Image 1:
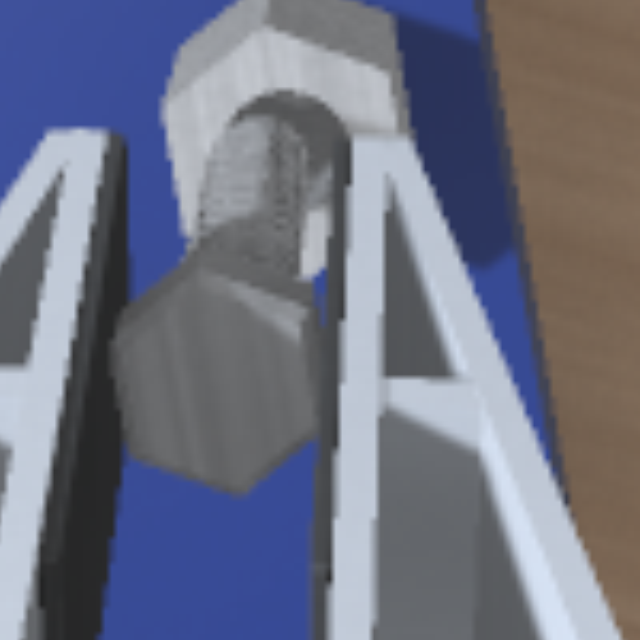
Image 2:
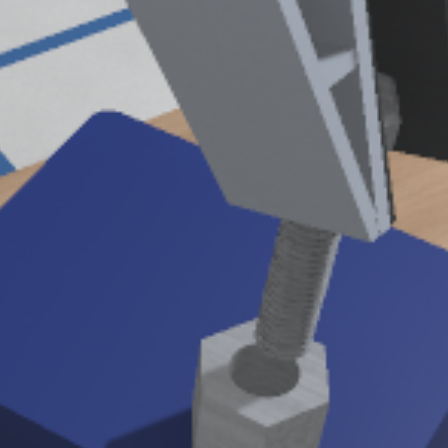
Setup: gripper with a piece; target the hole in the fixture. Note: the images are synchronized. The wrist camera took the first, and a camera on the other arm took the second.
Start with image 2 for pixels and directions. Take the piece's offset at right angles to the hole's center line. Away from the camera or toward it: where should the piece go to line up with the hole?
Toward it

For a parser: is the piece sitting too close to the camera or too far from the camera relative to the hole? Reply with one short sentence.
It is too far from the camera.

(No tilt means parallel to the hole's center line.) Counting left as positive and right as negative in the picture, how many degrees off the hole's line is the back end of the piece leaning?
-2°

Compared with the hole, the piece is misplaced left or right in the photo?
Right
